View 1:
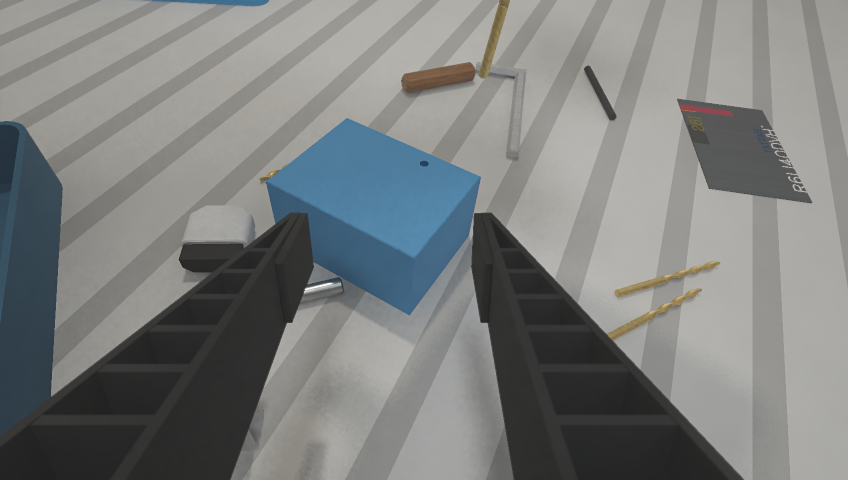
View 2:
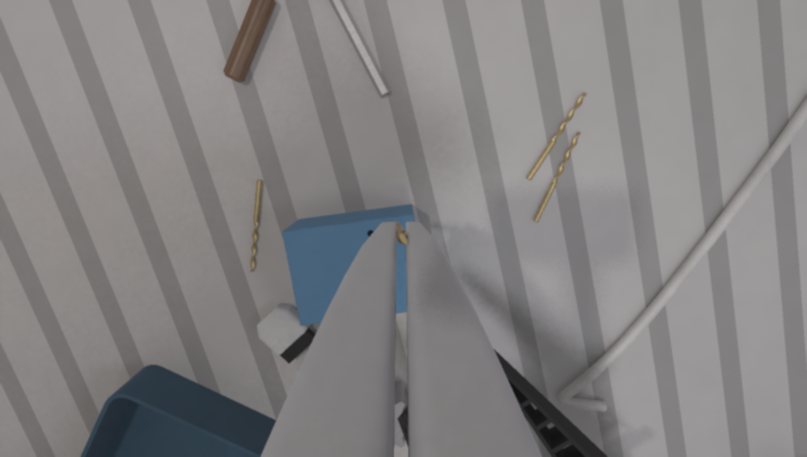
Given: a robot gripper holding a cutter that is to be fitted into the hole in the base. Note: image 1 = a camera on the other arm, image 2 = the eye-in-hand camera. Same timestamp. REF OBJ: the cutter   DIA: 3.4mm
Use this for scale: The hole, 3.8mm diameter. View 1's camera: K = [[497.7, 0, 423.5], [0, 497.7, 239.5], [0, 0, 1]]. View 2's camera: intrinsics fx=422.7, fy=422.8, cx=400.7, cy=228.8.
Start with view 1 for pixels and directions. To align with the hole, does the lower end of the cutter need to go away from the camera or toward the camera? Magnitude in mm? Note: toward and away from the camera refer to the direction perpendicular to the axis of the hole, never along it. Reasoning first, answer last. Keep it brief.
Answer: View 1: leading end at [482, 76], hole at [424, 163]
View 2: leading end at [395, 225], hole at [370, 233]
Let g be the gap along the axis, d the offset away from view 1's camera, and s the offset to the right in view 1
s ≈ 17.8 mm
In view 1 it looks 32.4 mm out along the axis: 0.76 g + 0.64 d - 0.04 s = 32.4
In view 2 it looks -6.6 mm out along the axis: 0.22 g - 0.61 d - 0.76 s = -6.6
Solving: g = 40.8 mm, d = 3.3 mm
Answer: toward, 3.3 mm
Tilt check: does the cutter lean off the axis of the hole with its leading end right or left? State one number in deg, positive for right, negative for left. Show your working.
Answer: Leading end at [482, 76]
20 mm back along its center line: [498, 20]
If it were straight, that would be at [492, 21]
The difference has a component of 6.6 px right
At about 3.06 px/mm, that's 6.6 / 3.06 = 2.2 mm
Its tail end leans asin(2.2 / 20) = 6° that way, so its leading end points left
Answer: -6
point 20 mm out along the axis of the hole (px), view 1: [427, 123]
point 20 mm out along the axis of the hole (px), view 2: [367, 242]
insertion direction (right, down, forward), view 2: [0.00, -0.20, 0.98]
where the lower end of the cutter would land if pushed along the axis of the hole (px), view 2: [396, 210]
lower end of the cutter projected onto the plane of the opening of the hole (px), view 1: [467, 164]
